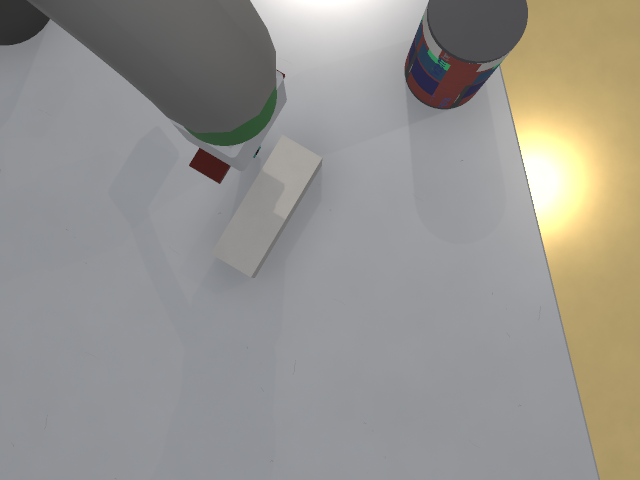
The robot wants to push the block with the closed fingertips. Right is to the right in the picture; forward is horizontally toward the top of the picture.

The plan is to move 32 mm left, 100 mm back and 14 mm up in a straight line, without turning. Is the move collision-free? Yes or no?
No
